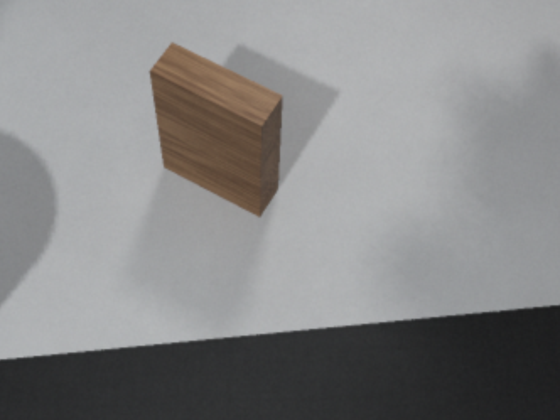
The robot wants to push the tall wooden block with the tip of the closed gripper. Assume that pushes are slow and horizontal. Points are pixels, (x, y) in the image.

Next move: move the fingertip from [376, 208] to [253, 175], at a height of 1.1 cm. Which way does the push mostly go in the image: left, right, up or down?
left

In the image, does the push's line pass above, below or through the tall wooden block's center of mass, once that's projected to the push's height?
Through it

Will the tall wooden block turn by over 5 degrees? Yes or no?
No
